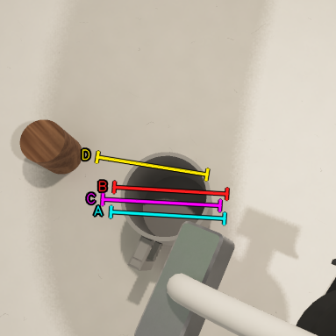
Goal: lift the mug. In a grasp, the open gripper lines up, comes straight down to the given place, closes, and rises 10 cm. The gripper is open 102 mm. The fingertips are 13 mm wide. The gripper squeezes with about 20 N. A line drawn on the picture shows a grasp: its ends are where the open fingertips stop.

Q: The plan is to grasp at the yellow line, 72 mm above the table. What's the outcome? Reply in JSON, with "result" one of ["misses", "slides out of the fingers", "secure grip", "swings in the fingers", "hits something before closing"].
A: {"result": "hits something before closing"}
